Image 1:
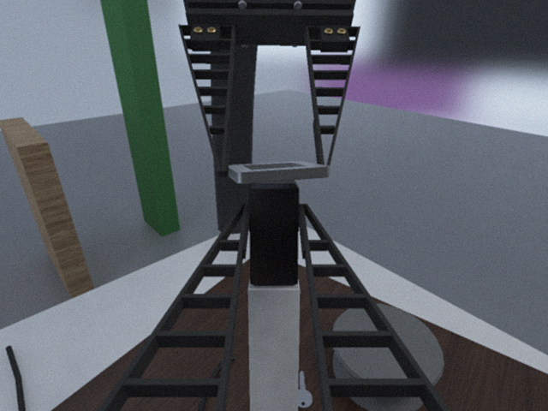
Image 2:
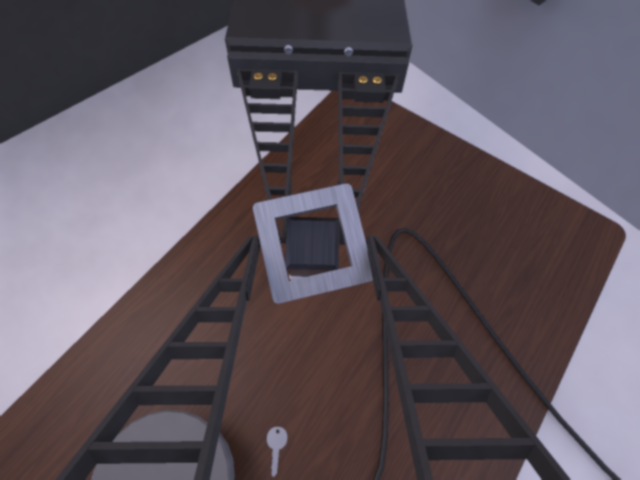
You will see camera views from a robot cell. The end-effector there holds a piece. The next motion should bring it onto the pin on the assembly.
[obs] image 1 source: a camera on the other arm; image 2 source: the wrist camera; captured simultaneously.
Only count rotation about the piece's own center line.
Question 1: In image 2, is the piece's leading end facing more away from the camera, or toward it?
Away
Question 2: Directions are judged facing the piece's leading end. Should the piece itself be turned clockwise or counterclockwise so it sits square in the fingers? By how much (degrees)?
Counterclockwise, 13°
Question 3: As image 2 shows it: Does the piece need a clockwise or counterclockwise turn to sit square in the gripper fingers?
Clockwise
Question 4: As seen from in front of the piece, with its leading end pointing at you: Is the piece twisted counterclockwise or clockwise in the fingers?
Clockwise
